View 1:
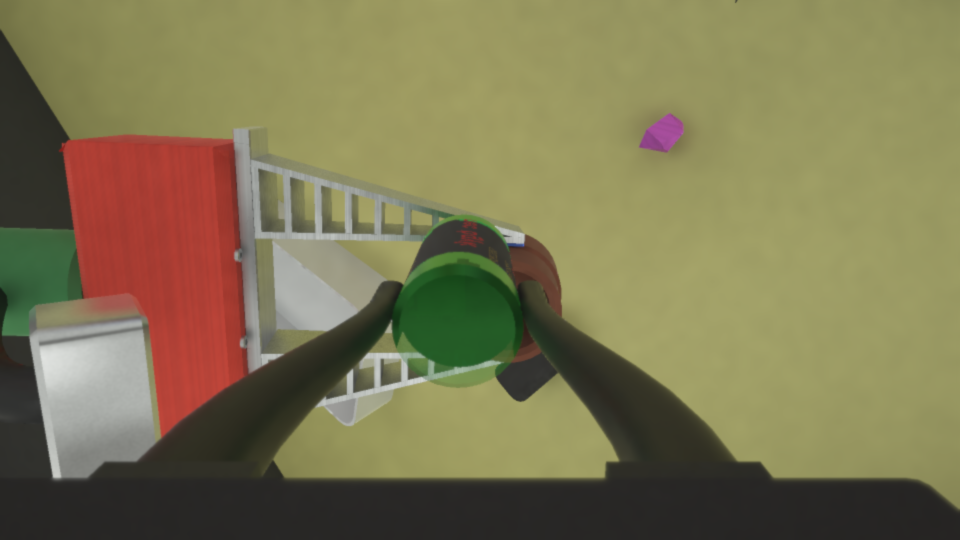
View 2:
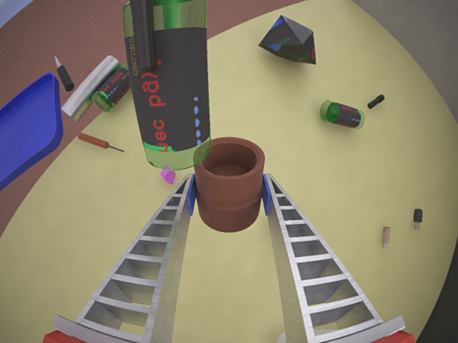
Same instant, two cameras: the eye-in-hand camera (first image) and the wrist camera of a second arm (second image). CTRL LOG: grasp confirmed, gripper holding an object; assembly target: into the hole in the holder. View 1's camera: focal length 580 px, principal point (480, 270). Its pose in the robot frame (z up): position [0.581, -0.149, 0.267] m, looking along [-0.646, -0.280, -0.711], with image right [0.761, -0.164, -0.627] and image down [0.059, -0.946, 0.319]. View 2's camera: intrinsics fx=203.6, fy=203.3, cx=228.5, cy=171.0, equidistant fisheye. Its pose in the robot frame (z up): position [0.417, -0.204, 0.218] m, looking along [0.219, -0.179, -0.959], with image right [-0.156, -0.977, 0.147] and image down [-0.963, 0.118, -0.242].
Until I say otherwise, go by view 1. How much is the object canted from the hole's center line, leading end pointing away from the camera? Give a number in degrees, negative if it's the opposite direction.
0

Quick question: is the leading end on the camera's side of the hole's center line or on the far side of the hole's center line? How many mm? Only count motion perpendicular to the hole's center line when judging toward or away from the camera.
Camera's side, 21.8 mm

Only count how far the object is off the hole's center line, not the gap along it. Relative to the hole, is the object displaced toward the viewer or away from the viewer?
Toward the viewer

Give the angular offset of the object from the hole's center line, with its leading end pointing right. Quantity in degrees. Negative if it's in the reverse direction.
-3
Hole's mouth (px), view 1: (507, 312)
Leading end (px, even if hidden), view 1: (464, 257)
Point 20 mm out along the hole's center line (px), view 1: (507, 332)
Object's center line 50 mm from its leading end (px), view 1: (459, 305)
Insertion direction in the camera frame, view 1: [0.06, -0.27, 0.96]
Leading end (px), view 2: (179, 153)
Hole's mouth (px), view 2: (229, 155)
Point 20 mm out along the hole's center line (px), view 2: (229, 123)
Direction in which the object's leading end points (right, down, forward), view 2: [0.00, 0.80, 0.60]
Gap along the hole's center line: 12.6 mm
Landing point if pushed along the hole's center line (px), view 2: (182, 174)
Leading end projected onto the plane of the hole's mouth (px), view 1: (467, 249)
